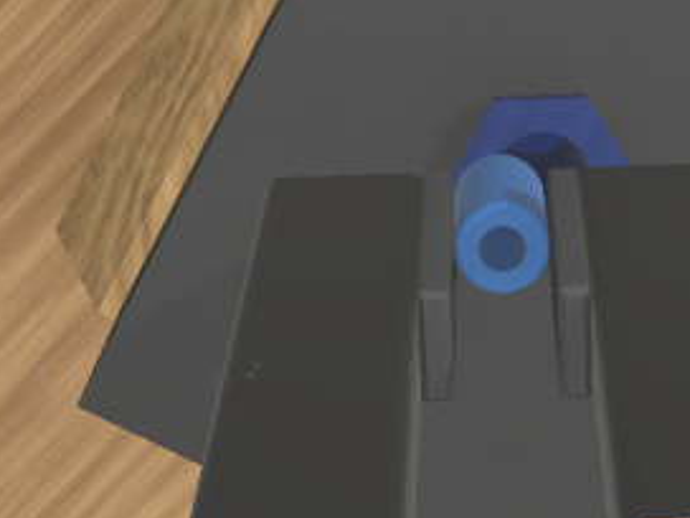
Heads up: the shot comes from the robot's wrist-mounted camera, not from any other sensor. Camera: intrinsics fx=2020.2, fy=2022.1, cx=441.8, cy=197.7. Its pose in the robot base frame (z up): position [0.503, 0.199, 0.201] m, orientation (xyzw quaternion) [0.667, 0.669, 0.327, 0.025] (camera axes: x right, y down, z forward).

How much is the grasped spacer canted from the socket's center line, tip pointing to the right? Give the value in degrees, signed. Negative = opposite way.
0.0
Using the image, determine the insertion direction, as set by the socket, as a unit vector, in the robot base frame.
[0.19, 0.42, -0.89]
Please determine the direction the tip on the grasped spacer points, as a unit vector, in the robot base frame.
[0.19, 0.42, -0.89]
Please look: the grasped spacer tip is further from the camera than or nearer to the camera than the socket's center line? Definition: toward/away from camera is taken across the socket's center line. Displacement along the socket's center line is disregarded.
Nearer
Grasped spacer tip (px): (498, 196)
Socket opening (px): (542, 177)
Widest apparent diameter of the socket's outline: 95 px
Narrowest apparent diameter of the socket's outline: 90 px
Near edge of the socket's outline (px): (537, 132)
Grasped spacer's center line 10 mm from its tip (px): (501, 232)
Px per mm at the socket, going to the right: 10.9
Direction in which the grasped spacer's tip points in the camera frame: [0.01, -0.30, 0.95]
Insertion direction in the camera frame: [0.01, -0.30, 0.95]
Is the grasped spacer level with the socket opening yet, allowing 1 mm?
No
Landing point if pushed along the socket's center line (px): (497, 174)
